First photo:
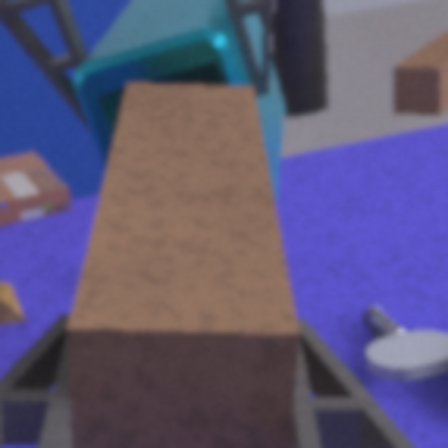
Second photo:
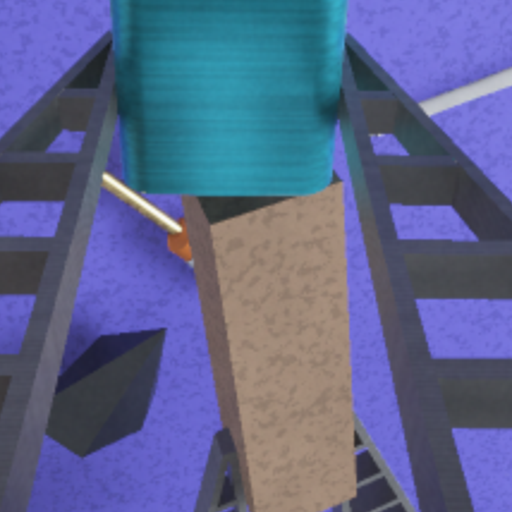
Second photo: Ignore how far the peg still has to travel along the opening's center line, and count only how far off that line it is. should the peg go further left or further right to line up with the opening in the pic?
further left
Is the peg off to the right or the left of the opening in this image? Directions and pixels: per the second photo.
The right
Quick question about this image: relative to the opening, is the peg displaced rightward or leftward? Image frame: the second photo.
It's displaced rightward.
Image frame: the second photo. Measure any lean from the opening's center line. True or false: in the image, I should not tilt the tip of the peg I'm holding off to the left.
True
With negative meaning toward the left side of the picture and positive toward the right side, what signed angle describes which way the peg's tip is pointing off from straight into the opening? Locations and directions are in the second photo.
-7°
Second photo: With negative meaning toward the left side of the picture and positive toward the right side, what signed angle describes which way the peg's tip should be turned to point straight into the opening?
+7°
